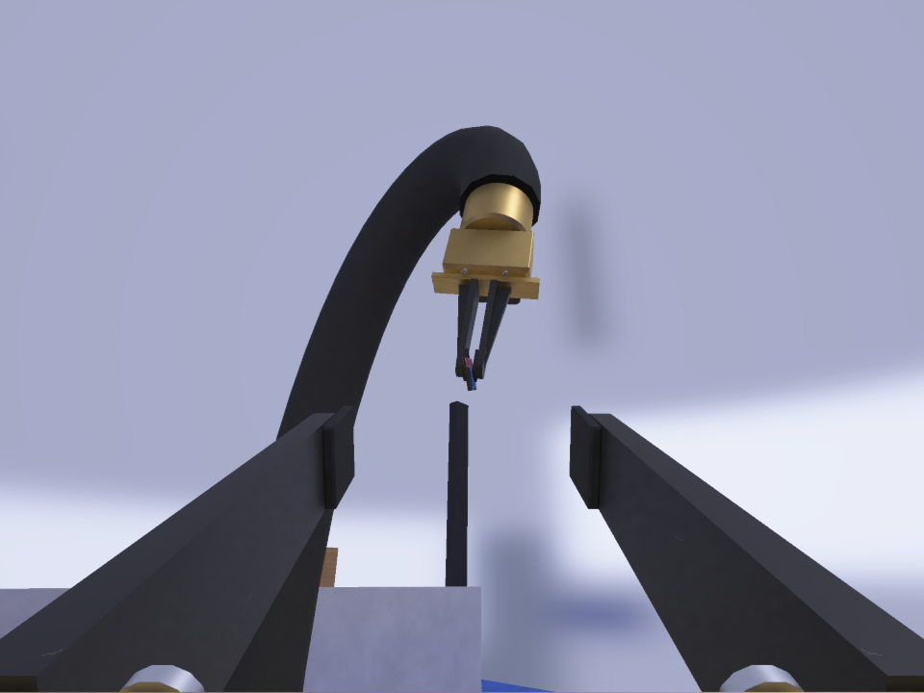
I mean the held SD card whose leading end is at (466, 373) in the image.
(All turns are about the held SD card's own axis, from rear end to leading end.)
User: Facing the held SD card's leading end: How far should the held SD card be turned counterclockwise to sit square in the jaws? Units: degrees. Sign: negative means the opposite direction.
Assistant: -14

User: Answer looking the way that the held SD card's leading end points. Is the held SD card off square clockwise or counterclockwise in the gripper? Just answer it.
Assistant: Clockwise

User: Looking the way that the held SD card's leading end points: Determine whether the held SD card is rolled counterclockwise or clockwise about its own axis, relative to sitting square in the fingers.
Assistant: Clockwise
